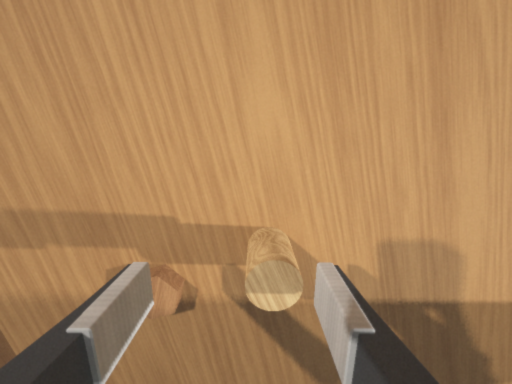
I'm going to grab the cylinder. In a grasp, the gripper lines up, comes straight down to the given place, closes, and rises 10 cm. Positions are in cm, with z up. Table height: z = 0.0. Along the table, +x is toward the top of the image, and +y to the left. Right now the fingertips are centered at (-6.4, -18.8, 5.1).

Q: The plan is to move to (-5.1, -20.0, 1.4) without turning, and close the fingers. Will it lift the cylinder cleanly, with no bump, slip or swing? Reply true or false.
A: false

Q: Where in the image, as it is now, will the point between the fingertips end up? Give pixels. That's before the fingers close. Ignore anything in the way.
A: (257, 227)
